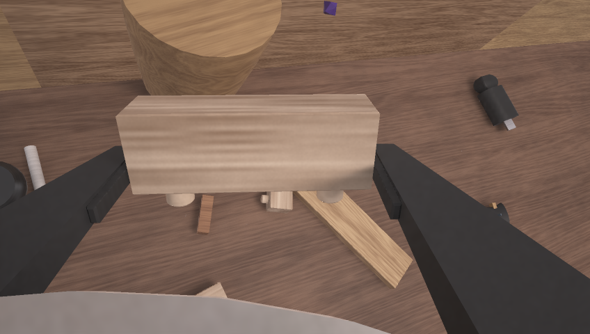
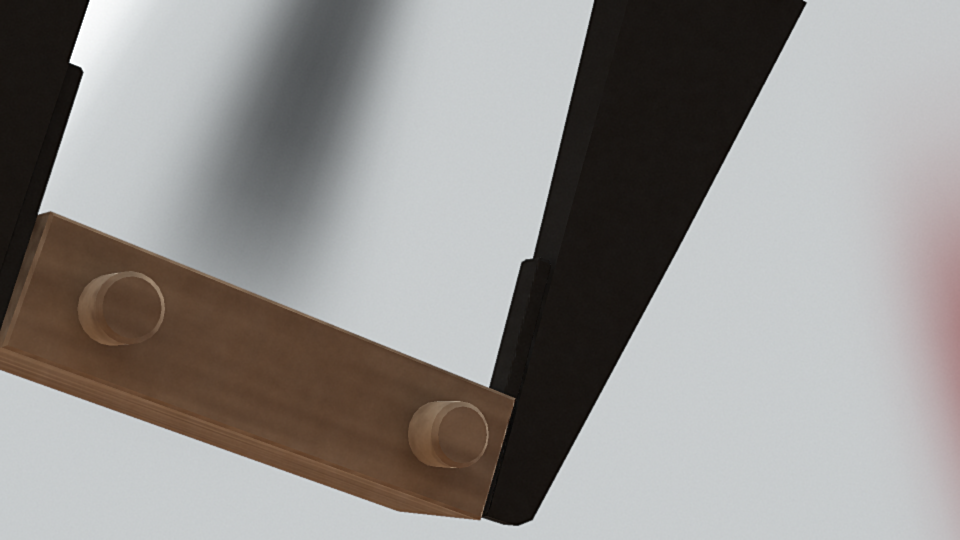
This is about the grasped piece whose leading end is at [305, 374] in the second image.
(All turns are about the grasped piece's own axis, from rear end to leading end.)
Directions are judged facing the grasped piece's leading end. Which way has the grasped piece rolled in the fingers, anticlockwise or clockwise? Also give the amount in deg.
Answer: 2 degrees clockwise
